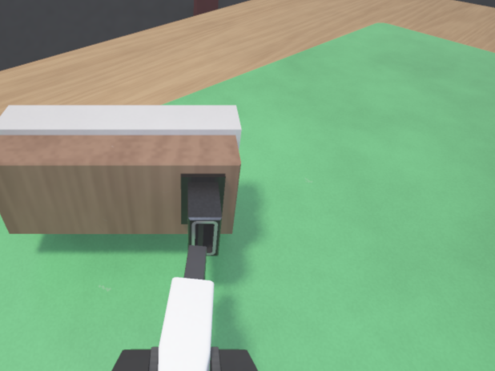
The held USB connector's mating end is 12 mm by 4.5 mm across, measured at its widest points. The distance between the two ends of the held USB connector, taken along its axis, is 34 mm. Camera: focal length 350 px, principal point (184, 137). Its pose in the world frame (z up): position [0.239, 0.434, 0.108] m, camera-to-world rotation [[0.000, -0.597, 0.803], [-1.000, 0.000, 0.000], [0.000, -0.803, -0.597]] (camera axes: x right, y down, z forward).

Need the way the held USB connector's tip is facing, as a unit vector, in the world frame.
[0.97, -0.12, -0.22]
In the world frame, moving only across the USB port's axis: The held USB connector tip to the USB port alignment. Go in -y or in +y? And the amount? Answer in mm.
-y, 1.9 mm
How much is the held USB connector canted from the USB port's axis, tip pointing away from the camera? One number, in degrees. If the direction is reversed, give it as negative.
13
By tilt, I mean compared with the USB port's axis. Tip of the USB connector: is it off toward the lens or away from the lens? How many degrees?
Away from the lens, 13°
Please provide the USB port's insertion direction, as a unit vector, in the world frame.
[1.00, 0.00, 0.00]
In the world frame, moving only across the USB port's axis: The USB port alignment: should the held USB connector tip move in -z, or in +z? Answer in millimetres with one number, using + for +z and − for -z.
2.4
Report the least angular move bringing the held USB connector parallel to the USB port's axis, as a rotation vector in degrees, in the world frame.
[0, -13, 7]
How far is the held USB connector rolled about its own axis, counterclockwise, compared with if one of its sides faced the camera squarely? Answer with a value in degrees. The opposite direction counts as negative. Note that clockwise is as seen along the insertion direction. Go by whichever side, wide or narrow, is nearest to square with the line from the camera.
4
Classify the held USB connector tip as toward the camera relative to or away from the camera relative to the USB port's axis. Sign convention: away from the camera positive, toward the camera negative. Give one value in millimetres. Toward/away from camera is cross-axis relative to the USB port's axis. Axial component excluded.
2.3
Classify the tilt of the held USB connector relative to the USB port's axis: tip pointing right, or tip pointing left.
right
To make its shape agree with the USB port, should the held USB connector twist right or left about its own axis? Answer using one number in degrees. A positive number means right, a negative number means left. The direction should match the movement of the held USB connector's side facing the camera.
0
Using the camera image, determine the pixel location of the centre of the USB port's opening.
(204, 238)
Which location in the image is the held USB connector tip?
(197, 263)
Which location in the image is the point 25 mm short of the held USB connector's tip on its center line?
(185, 359)
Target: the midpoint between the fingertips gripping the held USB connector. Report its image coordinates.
(184, 362)
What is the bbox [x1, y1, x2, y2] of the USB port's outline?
[194, 223, 214, 253]
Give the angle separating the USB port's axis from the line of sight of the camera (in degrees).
53°
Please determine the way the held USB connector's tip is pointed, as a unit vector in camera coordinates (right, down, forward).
[0.12, -0.40, 0.91]
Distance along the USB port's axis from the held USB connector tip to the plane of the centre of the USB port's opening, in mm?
5.8 mm
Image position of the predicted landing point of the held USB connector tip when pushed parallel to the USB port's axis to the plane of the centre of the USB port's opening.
(196, 244)
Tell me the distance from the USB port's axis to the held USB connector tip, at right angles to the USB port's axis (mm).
3.1 mm
